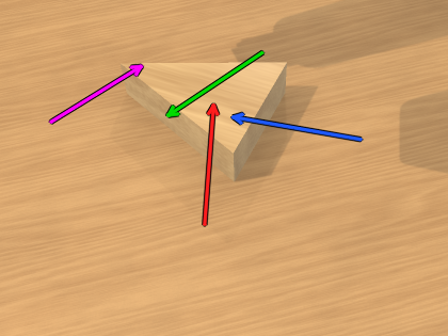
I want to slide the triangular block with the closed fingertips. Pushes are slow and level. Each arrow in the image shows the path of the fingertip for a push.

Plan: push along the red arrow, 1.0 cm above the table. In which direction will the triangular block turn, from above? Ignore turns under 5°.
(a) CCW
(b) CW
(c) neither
a
